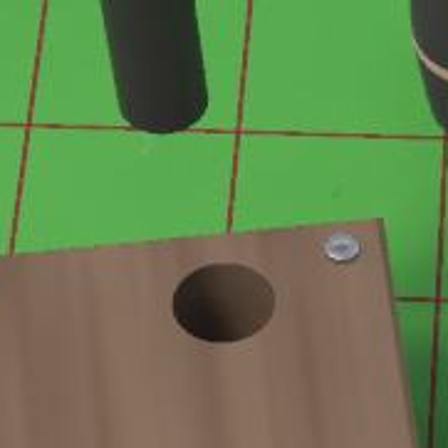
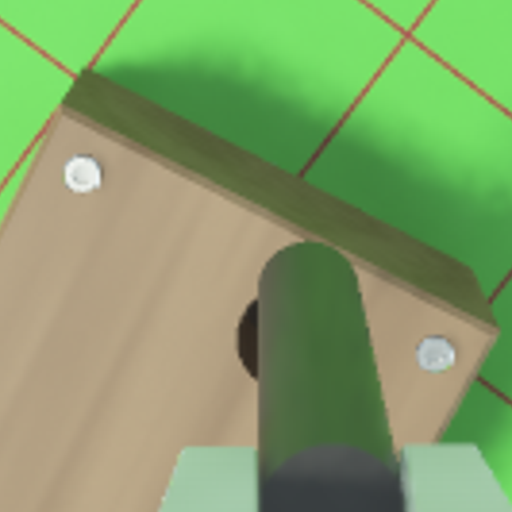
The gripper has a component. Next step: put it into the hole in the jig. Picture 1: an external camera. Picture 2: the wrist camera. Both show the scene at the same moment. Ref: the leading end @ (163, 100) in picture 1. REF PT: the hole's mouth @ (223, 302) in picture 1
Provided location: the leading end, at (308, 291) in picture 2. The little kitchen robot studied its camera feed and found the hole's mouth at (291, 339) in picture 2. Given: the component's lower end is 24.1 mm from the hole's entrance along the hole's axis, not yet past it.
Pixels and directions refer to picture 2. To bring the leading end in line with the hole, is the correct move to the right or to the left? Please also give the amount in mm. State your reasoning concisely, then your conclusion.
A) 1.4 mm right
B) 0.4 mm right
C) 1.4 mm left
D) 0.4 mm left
Leading end at (308, 291), hole at (291, 339)
Gap along the axis ≈ 24.1 mm
Pushed straight in, it lands at (303, 247)
Its miss has a component of 12.7 px to the right
Scale that way ≈ 9.14 px/mm
Offset = 12.7 / 9.14 = 1.4 mm
=> C
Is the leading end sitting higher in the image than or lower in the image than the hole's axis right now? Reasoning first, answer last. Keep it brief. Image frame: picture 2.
Leading end at (308, 291), hole at (291, 339)
Gap along the axis ≈ 24.1 mm
Pushed straight in, it lands at (303, 247)
Its miss has a component of 92.3 px toward the top of the picture
Scale that way ≈ 8.97 px/mm
Offset = 92.3 / 8.97 = 10.3 mm
=> higher
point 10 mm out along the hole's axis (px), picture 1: (215, 246)
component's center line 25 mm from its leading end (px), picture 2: (314, 348)
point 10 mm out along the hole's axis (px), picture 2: (292, 360)
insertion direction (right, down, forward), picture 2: [-0.03, -0.26, 0.97]
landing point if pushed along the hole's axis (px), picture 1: (185, 242)
